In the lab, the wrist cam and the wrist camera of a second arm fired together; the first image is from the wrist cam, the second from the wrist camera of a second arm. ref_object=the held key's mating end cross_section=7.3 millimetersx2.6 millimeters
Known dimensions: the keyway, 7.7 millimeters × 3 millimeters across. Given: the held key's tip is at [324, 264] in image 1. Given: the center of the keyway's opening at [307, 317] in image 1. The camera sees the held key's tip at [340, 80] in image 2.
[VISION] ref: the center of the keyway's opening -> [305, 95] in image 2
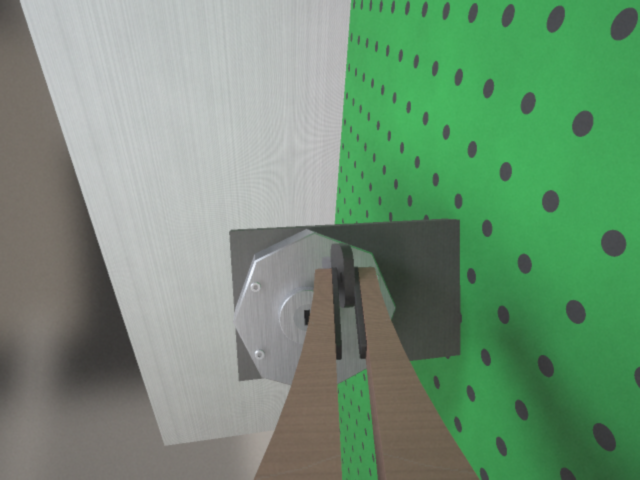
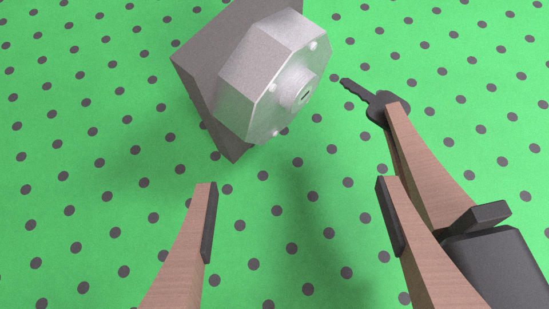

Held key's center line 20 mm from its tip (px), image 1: [333, 269]
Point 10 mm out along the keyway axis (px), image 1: [310, 323]
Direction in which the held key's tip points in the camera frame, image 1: [-0.17, -0.05, 0.98]
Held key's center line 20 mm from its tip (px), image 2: [367, 97]
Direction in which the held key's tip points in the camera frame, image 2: [-0.78, -0.58, 0.23]
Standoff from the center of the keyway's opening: 7.7 mm
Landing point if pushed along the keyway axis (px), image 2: [330, 73]
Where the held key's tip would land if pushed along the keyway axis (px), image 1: [321, 261]
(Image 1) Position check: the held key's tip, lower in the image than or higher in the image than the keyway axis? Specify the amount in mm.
27.2 mm higher
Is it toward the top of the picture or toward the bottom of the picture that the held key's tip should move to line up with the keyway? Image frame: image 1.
Down
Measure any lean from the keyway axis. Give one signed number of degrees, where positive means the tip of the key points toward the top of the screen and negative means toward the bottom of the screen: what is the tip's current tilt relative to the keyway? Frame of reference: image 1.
-2.4
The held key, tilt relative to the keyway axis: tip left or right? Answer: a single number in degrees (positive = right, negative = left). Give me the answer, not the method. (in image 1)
0.2
